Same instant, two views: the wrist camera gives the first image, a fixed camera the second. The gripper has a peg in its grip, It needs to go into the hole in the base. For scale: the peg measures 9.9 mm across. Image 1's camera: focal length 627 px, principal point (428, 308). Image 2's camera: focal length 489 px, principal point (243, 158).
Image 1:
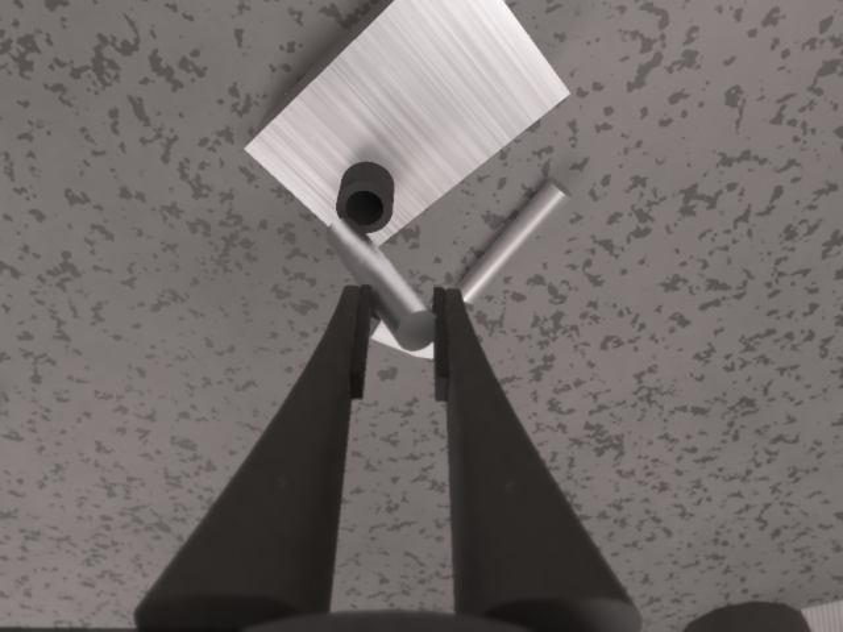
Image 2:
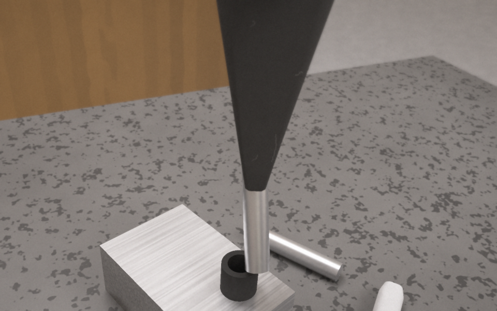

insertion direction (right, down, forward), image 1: [-0.02, -0.58, 0.82]
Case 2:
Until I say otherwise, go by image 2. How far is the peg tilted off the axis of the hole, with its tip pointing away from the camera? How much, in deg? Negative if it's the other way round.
-22
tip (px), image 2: (257, 268)
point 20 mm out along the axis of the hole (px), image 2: (243, 225)
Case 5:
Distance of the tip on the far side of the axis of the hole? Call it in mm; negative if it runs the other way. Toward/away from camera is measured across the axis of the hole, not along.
-5
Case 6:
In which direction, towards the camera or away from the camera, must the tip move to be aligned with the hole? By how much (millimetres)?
away, 5 mm
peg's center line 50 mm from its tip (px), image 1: (413, 325)
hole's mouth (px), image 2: (240, 263)
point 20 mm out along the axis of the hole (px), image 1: (359, 244)
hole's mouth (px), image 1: (364, 208)
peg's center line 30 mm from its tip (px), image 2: (255, 194)
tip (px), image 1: (343, 234)
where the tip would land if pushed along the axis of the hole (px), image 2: (256, 274)
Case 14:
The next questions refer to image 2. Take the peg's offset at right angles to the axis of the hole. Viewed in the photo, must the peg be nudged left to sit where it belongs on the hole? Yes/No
Yes
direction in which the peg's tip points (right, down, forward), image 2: [0.03, 0.98, 0.18]
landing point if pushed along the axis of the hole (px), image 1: (344, 229)
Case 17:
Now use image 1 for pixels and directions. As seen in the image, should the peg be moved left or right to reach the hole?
Right
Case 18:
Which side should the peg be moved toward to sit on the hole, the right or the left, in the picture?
right
